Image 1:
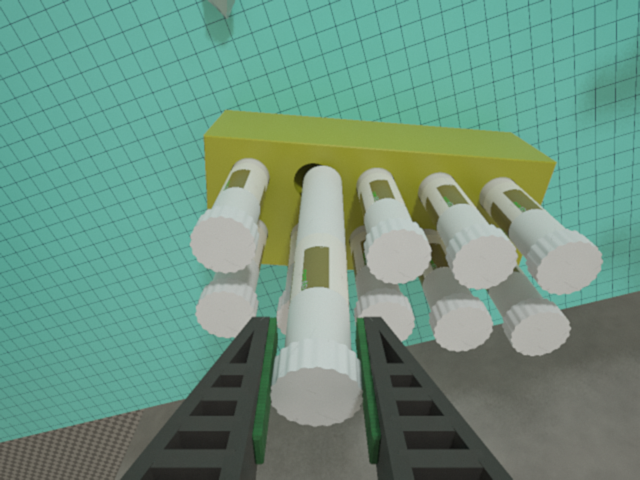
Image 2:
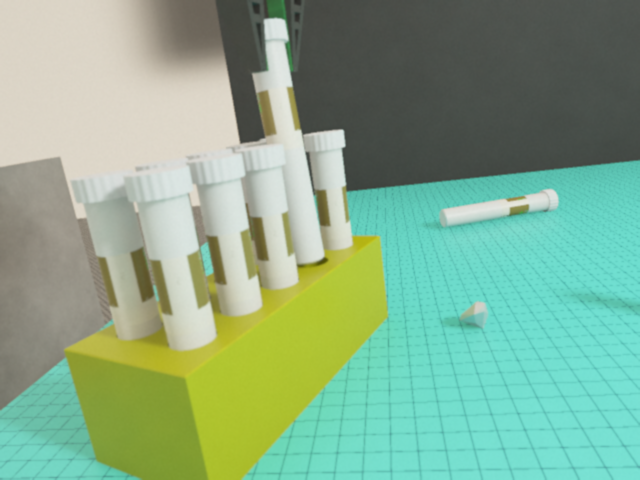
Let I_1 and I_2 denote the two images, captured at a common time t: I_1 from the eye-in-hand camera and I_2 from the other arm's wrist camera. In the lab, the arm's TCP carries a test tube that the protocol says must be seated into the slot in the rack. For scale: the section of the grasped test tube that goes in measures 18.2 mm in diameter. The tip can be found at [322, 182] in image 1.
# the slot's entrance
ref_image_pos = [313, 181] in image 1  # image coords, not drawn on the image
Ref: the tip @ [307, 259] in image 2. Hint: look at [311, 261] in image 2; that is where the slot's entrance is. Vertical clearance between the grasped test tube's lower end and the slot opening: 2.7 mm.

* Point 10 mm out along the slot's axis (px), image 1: [312, 189]
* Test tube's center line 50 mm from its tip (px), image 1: [320, 239]
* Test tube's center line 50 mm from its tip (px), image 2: [289, 167]
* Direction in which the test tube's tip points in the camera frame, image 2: [0.18, 0.96, 0.21]
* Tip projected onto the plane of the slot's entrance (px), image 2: [308, 264]
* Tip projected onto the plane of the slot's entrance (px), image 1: [322, 180]

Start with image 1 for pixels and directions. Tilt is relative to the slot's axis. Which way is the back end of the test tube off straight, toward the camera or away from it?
Away from the camera, by 4°.

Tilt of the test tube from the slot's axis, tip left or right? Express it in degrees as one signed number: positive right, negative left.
1

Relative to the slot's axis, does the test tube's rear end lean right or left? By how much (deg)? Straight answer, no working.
Left, 1°
